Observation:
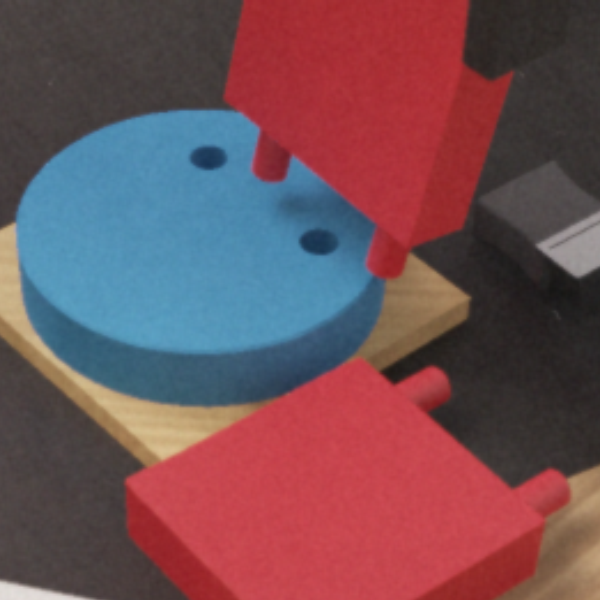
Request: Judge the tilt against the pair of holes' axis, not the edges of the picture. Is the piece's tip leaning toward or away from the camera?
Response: It's leaning toward the camera.

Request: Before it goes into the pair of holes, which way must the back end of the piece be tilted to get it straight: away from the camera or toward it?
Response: The back end must be tilted 5.3° toward the camera.

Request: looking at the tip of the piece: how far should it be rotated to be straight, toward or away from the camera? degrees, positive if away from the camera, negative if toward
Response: +5.3°

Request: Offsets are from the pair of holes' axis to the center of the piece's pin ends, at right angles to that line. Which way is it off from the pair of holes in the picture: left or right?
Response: Right

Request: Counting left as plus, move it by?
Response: 13.5 mm

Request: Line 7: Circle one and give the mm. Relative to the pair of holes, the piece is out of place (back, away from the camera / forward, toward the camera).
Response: Forward, toward the camera, 13.3 mm

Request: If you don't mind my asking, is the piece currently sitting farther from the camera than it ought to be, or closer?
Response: closer

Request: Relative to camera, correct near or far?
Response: Far

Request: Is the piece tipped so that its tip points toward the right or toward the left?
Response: Its tip points toward the left.

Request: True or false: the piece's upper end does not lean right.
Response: false

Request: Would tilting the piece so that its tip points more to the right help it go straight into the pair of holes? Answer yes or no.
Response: yes
